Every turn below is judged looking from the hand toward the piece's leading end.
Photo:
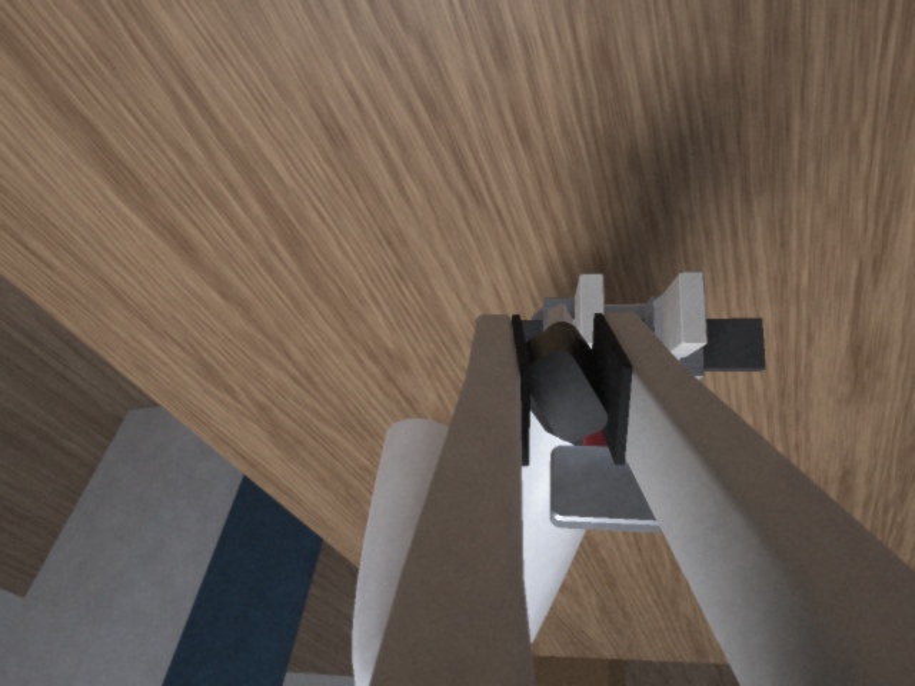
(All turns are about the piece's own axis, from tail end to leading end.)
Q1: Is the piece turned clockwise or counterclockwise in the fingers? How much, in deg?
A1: Counterclockwise, 30°
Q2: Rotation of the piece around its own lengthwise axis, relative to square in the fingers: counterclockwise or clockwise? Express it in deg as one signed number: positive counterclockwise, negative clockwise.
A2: 30
